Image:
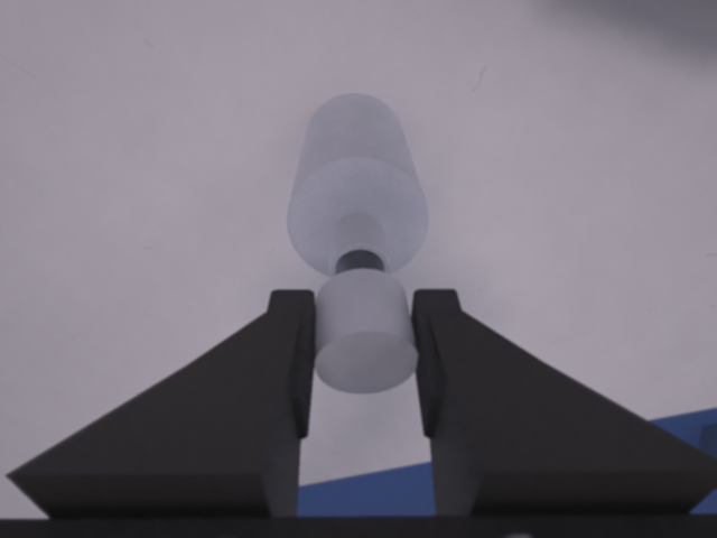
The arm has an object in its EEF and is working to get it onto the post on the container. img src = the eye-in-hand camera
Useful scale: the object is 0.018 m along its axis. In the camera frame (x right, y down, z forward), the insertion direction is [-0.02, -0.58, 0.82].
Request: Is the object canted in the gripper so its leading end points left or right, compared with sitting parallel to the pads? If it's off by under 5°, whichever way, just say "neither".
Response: neither

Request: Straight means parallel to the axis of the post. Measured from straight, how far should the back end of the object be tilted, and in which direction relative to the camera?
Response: 6°, toward the camera

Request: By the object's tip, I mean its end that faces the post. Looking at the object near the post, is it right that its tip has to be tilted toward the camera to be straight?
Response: No

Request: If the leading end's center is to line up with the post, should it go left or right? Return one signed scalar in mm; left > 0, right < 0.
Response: 0

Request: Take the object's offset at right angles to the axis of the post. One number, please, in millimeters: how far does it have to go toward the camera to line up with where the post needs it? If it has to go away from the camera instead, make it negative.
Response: -1 mm

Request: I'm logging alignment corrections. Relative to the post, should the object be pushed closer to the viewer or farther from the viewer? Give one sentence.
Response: It should be pushed farther from the viewer.
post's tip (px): [359, 270]
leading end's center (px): [361, 301]
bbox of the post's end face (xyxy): [329, 244, 390, 294]
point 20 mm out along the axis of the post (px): [362, 320]
